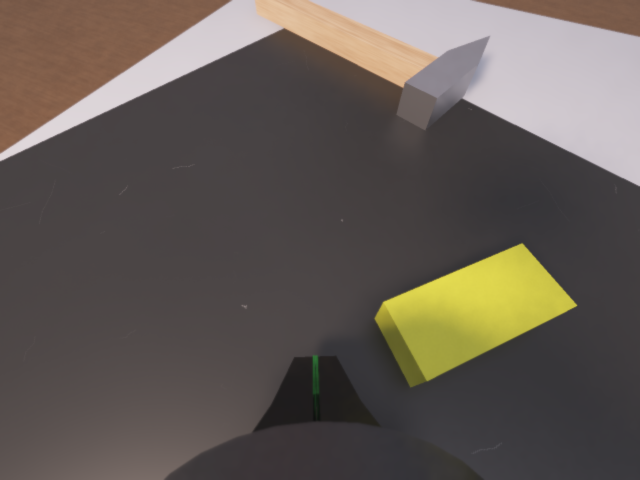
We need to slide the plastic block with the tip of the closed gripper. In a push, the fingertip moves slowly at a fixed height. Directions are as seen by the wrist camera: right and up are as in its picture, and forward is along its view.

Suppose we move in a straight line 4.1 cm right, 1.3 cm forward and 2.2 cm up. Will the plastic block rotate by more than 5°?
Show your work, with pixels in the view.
The push goes from (315, 373) to (412, 308).
In the view, it goes mostly right.
The center of mass is at (468, 312).
The push's line passes above the center of mass.
Pushing right, above the center of mass, turns it clockwise.
Answer: Yes.
